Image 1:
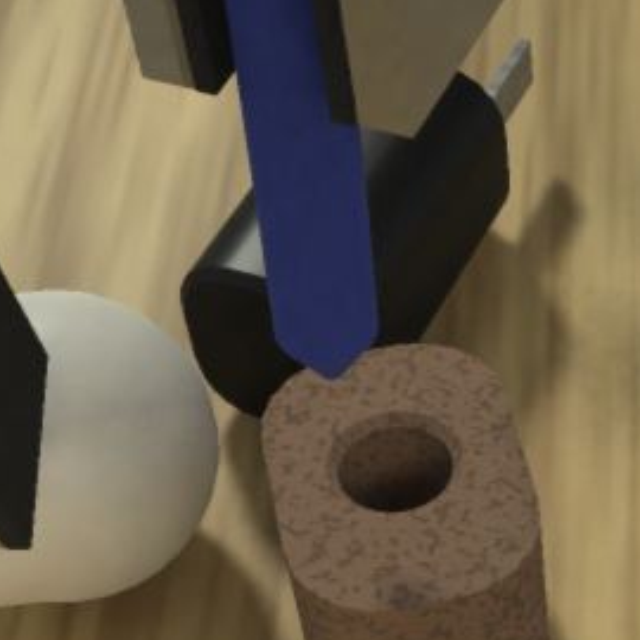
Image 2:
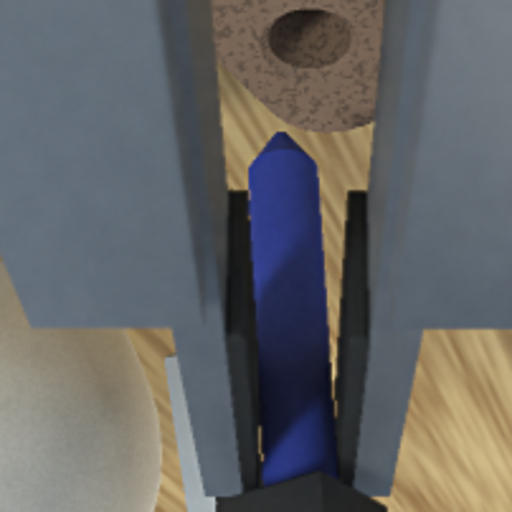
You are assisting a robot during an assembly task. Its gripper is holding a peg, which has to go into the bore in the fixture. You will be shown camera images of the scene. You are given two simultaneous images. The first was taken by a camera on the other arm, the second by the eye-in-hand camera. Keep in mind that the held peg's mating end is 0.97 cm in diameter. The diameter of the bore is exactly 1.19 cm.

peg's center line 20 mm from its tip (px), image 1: (312, 211)
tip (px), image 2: (281, 136)
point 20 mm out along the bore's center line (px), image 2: (309, 165)
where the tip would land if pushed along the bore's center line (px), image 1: (349, 467)
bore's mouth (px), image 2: (309, 45)
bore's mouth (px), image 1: (394, 461)
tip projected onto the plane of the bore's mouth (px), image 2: (281, 56)
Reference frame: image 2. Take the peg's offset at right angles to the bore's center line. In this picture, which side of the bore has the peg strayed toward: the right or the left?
It has strayed toward the left.
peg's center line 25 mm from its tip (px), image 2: (290, 293)
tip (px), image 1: (331, 371)
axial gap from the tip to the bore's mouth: 14 mm
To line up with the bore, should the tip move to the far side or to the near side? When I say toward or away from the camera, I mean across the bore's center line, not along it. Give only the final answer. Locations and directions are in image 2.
near side
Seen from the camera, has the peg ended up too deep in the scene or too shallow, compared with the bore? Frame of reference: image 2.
Too deep
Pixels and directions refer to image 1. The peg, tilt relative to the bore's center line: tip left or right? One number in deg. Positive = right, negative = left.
-3
